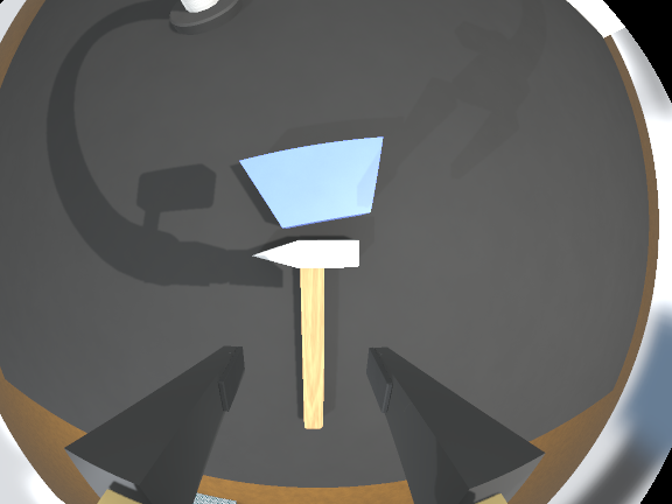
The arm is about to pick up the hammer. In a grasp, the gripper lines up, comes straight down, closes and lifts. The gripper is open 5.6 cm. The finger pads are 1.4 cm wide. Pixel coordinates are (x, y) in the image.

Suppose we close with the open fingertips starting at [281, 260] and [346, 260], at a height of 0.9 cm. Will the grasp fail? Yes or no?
Yes
